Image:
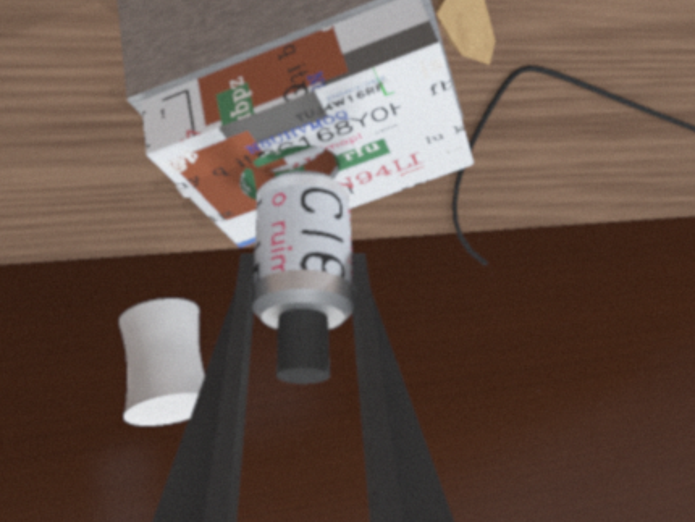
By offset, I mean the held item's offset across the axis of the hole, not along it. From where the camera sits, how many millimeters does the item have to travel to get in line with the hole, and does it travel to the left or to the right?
2 mm, to the left
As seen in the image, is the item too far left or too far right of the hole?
Too far right
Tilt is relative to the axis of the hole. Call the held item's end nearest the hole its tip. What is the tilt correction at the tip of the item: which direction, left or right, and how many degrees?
Left, 12.3°
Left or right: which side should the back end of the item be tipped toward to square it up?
Right
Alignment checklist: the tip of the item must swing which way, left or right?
left
